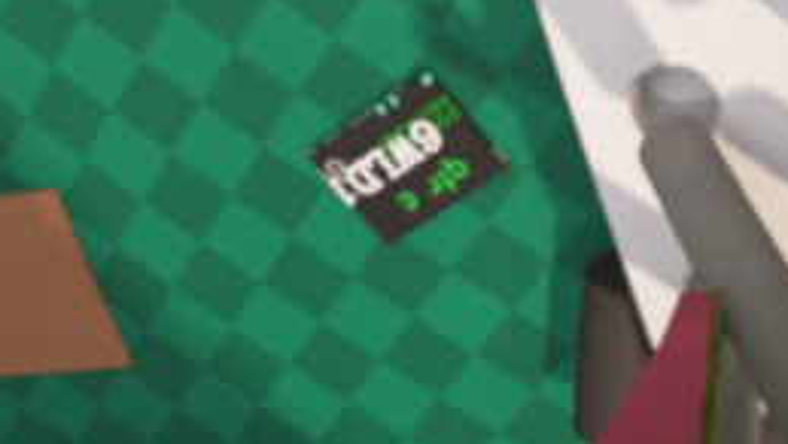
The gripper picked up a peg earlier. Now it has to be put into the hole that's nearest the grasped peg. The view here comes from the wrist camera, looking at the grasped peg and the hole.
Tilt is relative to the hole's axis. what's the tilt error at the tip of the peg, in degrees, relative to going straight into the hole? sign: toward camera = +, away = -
+1.8°
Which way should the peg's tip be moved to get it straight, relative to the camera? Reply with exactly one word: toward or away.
away
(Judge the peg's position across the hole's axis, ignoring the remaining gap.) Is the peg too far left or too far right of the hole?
right
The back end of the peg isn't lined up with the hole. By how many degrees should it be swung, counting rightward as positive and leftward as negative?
-21.5°
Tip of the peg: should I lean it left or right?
Right.
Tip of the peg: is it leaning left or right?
Left.
